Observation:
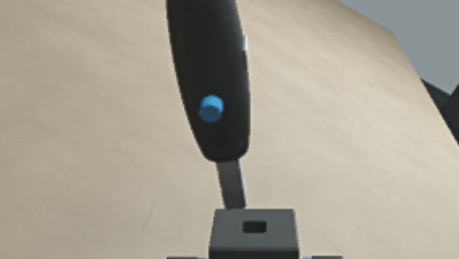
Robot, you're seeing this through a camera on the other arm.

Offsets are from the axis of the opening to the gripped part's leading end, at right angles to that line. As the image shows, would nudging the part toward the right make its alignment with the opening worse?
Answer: No

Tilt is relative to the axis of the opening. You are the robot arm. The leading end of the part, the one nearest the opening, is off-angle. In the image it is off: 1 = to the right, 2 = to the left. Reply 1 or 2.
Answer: 1

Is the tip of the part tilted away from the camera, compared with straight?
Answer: Yes

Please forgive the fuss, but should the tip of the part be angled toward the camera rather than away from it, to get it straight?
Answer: Yes

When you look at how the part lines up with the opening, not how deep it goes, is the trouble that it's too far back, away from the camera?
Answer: Yes
